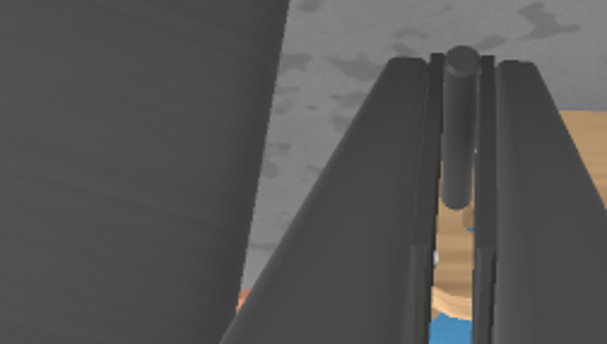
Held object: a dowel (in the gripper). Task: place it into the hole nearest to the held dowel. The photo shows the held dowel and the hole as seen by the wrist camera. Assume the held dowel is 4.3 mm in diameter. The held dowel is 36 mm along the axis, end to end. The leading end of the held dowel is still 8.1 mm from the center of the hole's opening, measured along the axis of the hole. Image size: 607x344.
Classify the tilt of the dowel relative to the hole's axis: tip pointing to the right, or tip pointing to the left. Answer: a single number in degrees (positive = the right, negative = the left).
-1
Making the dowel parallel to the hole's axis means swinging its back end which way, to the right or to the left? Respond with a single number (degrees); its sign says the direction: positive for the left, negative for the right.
1
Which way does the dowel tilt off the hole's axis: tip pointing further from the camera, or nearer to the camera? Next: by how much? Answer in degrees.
0°
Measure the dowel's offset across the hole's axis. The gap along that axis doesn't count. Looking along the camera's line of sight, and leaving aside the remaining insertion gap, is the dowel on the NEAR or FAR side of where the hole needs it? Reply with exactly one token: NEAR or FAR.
NEAR
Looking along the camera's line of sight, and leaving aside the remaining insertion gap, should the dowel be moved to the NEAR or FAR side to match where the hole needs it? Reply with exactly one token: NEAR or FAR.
FAR
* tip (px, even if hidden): [456, 196]
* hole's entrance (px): [477, 217]
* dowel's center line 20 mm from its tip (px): [459, 126]
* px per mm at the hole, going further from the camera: 6.6
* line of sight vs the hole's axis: 25°
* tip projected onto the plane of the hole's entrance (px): [456, 222]
